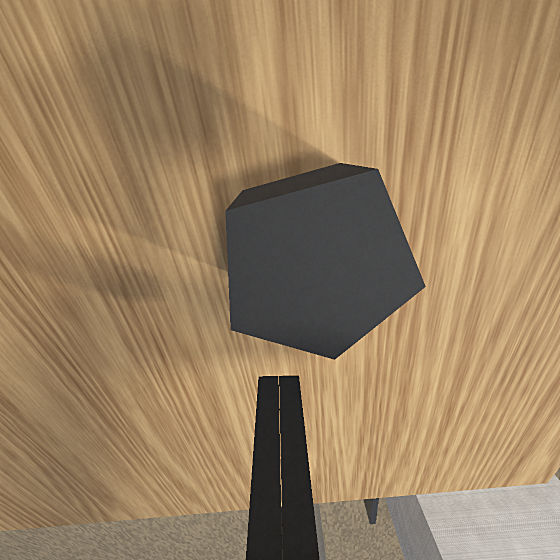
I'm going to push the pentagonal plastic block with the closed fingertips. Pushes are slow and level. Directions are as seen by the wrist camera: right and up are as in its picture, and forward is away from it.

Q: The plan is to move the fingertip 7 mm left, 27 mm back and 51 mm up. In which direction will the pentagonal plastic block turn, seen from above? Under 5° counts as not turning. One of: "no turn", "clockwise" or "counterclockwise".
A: clockwise

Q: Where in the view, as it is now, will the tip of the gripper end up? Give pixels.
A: (258, 264)

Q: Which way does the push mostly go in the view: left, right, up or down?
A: up
